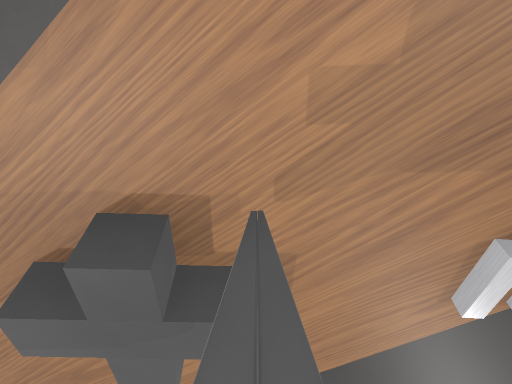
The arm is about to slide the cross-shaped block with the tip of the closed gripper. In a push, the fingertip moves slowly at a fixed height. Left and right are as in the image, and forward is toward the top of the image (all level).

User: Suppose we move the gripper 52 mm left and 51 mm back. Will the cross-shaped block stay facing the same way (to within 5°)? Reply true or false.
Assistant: true

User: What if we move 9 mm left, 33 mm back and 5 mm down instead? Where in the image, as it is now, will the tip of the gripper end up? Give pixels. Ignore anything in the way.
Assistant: (236, 270)

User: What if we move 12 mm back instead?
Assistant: (256, 244)

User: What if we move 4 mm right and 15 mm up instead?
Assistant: (271, 251)

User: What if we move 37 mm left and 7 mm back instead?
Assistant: (158, 234)
